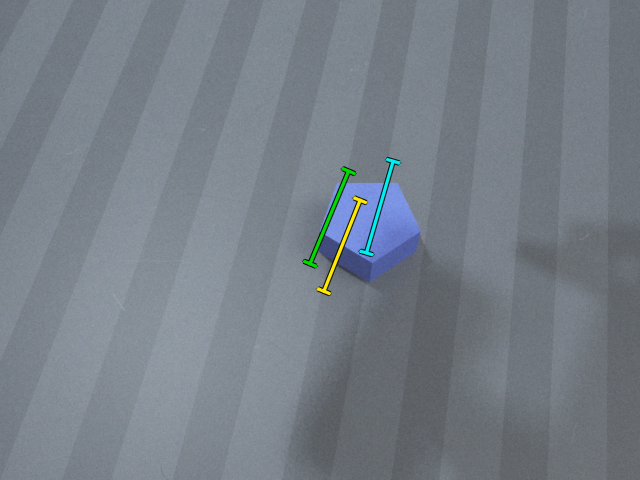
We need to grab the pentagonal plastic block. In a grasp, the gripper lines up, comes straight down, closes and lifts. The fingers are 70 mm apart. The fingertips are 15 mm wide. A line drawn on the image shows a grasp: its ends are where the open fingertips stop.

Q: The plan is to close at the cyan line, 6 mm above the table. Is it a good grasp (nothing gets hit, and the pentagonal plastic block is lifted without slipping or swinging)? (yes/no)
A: no
